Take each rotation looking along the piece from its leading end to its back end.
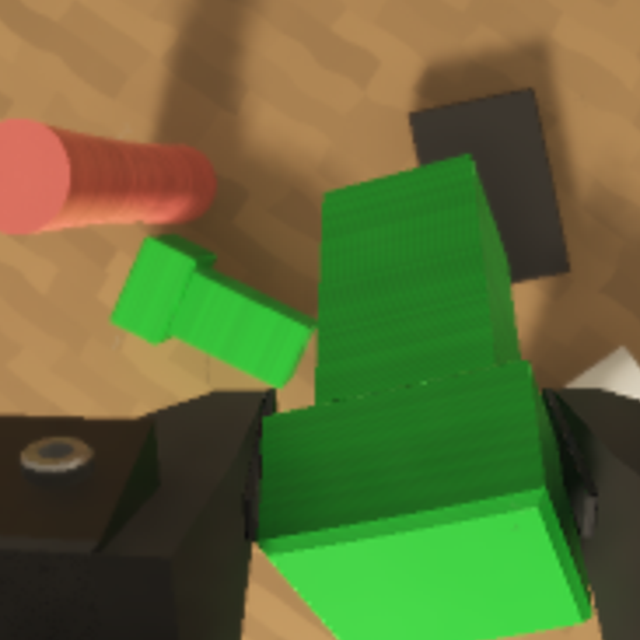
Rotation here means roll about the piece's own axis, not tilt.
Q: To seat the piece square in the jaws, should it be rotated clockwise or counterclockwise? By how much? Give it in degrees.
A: counterclockwise, 19°
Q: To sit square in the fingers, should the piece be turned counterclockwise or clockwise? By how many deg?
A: counterclockwise, 19°
